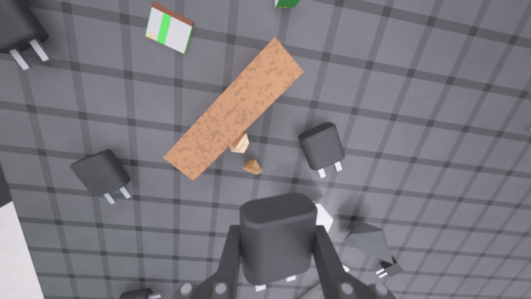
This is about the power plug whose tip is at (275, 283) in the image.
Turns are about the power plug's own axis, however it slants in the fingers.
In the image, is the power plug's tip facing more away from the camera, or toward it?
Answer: Away
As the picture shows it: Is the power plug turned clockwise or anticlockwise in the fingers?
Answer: Anticlockwise
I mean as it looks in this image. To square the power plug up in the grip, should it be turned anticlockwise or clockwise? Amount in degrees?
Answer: 18.1° clockwise
